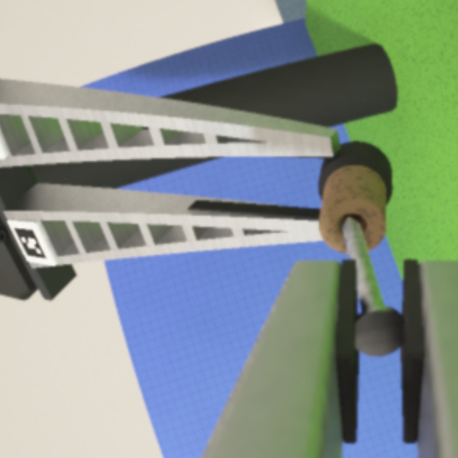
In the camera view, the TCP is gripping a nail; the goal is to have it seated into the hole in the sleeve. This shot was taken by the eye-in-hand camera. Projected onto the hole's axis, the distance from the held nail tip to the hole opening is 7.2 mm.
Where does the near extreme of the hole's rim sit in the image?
x=353, y=214
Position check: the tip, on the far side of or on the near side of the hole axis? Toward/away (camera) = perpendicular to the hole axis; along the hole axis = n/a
near side
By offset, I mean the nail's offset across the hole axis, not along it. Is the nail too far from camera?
No
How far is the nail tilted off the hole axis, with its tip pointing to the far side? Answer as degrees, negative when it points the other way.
10
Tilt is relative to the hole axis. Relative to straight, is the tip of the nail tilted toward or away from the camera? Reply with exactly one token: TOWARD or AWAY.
AWAY
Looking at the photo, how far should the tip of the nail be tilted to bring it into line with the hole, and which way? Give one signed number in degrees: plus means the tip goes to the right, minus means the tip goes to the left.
8°
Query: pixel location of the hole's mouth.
x=352, y=227
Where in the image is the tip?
x=348, y=217
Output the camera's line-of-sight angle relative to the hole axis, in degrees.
33
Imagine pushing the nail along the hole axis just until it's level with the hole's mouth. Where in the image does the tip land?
x=350, y=197
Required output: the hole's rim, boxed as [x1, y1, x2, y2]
[337, 214, 367, 239]
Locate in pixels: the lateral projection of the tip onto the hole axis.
x=351, y=248
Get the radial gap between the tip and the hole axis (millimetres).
6.6
